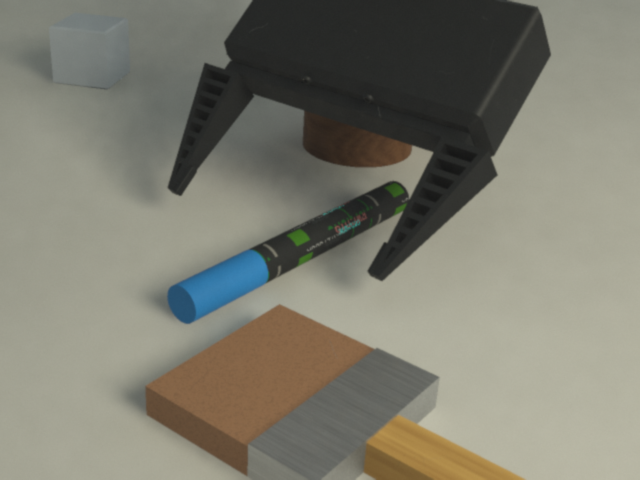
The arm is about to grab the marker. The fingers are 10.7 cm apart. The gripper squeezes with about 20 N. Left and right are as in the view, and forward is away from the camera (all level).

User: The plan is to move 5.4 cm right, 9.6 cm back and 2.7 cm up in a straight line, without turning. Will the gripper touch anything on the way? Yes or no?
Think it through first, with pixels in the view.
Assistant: Path of the gripper's tip: (266, 231) to (419, 302)
Height above the table: 1.3 cm to 4.0 cm
Nothing is in the way.
Answer: No
